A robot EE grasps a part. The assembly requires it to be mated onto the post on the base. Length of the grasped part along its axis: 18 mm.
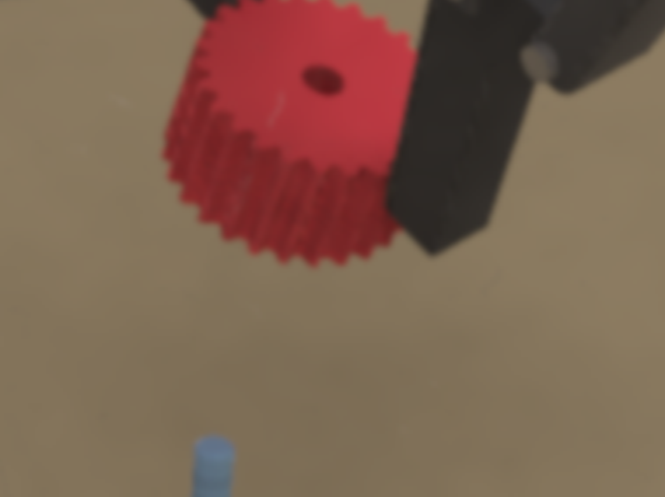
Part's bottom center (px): (286, 173)
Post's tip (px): (214, 444)
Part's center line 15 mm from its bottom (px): (318, 93)
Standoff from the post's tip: 41.0 mm
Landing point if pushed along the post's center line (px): (265, 429)
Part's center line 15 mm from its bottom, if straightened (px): (295, 72)
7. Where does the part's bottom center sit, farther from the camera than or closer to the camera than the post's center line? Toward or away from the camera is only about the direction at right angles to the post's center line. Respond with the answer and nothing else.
Farther
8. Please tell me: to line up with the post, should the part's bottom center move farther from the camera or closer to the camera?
Closer
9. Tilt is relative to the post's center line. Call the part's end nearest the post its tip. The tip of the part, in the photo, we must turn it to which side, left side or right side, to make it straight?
right
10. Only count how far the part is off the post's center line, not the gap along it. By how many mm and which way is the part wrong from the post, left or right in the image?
7.0 mm right
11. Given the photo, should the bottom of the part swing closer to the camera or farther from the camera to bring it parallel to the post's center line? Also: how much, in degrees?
Closer, 16.4 degrees
